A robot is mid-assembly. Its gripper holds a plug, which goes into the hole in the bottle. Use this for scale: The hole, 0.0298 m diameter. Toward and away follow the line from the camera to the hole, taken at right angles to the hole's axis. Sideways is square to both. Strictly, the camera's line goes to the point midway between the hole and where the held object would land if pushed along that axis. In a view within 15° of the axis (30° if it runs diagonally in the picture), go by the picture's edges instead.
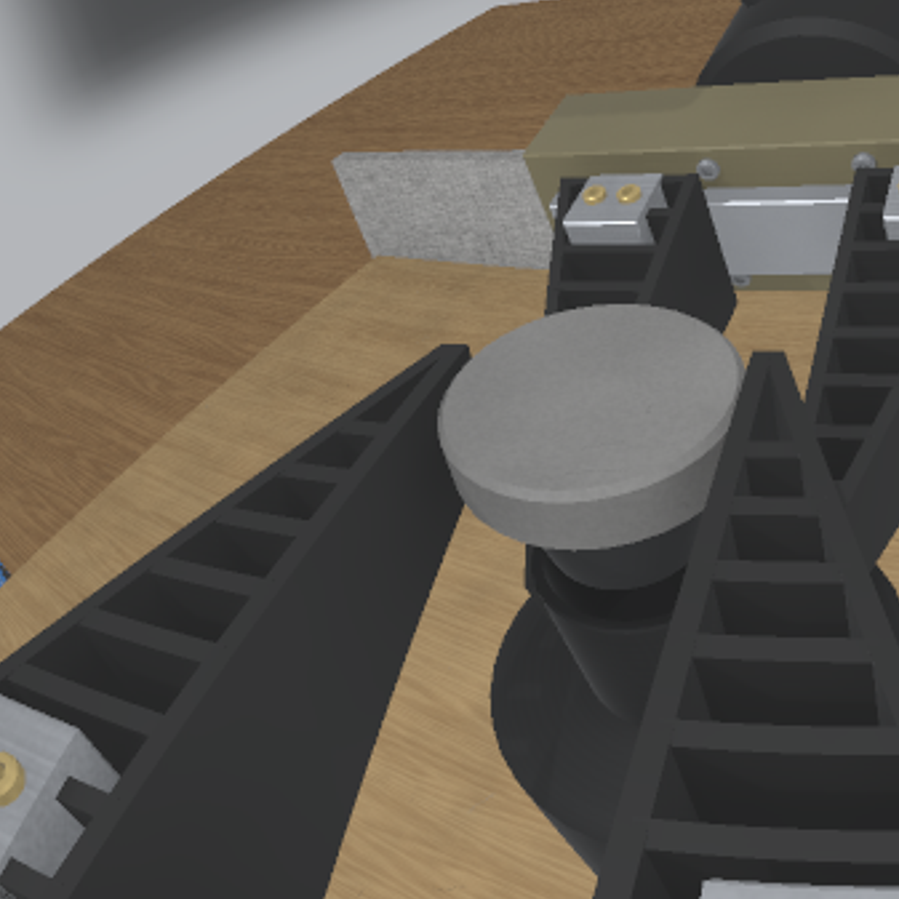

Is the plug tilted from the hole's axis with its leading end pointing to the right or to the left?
left

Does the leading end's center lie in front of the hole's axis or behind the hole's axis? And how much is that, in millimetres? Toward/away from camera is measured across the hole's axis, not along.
1.6 mm behind

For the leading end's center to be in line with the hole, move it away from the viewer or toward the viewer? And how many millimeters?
1.6 mm toward

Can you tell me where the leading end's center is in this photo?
[626, 530]

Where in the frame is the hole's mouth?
[641, 538]

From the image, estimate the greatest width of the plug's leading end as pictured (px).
159

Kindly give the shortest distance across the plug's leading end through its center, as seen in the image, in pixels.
111

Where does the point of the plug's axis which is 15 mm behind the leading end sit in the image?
[604, 451]

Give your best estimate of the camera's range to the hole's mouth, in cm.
14.7 cm

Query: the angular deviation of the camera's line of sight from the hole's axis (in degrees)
45

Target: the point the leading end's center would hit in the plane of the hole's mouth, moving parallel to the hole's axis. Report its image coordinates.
[628, 535]
